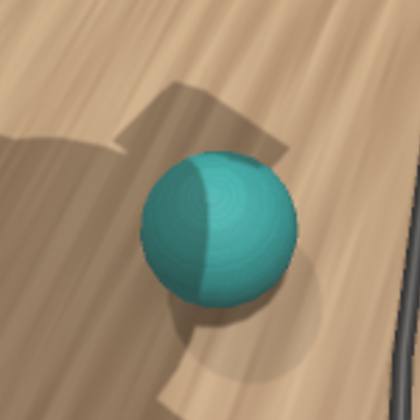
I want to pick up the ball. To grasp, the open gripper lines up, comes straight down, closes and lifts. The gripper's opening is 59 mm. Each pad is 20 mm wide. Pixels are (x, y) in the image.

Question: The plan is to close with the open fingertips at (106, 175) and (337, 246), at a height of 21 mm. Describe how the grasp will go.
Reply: It's held firmly, and lifts cleanly.
